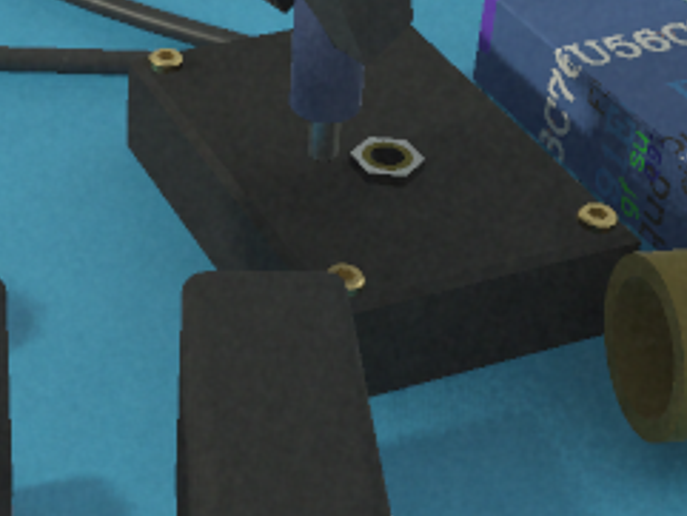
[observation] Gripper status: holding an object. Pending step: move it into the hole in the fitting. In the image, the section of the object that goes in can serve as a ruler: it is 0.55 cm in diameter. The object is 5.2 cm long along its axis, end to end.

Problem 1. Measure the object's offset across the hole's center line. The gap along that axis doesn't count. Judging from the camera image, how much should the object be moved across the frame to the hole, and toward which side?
11 mm toward the right

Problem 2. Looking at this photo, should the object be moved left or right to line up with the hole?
It should be moved right.

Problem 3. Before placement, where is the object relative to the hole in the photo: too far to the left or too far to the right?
It's too far to the left.

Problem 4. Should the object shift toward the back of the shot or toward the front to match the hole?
Toward the back

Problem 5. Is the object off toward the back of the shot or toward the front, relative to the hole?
Toward the front
